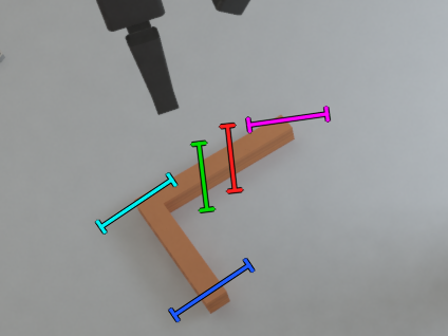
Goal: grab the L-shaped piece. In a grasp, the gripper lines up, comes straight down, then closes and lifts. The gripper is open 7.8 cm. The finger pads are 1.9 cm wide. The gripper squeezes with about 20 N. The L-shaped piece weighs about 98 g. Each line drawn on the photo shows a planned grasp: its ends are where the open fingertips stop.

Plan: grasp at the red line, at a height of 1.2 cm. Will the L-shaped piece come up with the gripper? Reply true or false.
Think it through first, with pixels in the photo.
Open fingertips: (227, 125) and (234, 190)
Way in: clear.
The fingers overlap it by 0.8 cm from their tips.
Width at the pads: 3.1 cm
Once gripped, the pads press on it head-on.
Weight: about 98 g
Center of mass: (204, 203), 5.3 cm horizontally from the middle of where it's gripped
The pads can hold that.
Answer: true
